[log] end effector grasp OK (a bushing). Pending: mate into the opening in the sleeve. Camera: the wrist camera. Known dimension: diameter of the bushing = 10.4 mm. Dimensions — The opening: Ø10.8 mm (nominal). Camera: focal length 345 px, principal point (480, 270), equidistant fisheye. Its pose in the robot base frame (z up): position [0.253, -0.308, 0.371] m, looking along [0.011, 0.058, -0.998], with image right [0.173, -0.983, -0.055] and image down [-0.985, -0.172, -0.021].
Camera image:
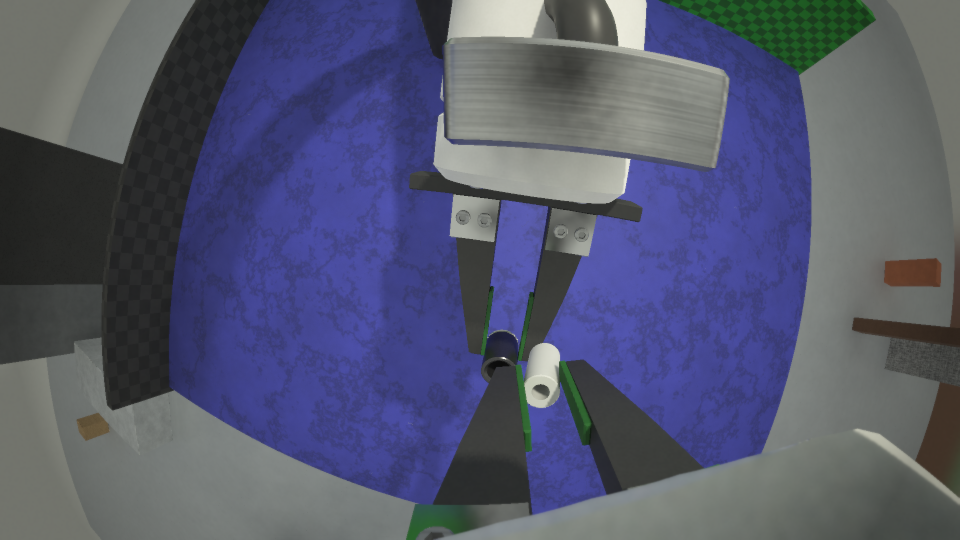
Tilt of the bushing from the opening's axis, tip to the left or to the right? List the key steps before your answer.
Tip at (544, 357)
20 mm back along its center line: (541, 384)
If it were straight, that would be at (547, 394)
The difference has a component of 7.1 px to the left
At about 3.49 px/mm, that's 7.1 / 3.49 = 2.0 mm
Its tail end leans asin(2.0 / 20) = 6° that way, so its tip points to the right
Final answer: right

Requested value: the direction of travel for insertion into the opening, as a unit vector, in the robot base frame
[0.35, 0.00, -0.94]

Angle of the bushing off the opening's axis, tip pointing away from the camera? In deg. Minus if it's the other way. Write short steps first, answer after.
If it were straight, the bushing would be seen about 33° from end-on
It's seen about 23° from end-on
Its tail end leans 33 - 23 = 10° nearer to the camera, so its tip points further from the camera
Final answer: 10

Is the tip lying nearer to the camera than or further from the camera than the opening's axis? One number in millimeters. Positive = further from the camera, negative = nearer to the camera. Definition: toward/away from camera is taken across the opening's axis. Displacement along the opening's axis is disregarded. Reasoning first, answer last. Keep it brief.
Tip at (544, 357), opening at (499, 372)
Gap along the axis ≈ 22.6 mm
Pushed straight in, it lands at (541, 326)
Its miss has a component of 47.0 px nearer to the camera
Scale that way ≈ 2.06 px/mm
Offset = 47.0 / 2.06 = 22.8 mm
Final answer: -22.8

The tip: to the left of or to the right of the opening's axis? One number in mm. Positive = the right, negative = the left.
17.0

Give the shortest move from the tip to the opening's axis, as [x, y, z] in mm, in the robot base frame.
[-24.0, 12.7, -8.8]

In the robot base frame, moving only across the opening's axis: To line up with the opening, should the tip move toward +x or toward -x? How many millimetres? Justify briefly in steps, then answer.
Move to the right ≈ -17.0 mm, along [0.17, -0.98, 0.06]
Move further from the camera ≈ 22.9 mm, along [-0.92, -0.18, -0.34]
x: -17.0 × 0.17 + 22.9 × -0.92 = -24.0 mm
Final answer: -x, 24.0 mm
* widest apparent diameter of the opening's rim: 25 px
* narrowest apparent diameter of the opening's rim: 20 px
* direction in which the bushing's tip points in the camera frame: [0.22, -0.15, 0.97]
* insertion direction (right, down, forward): [0.11, -0.32, 0.94]
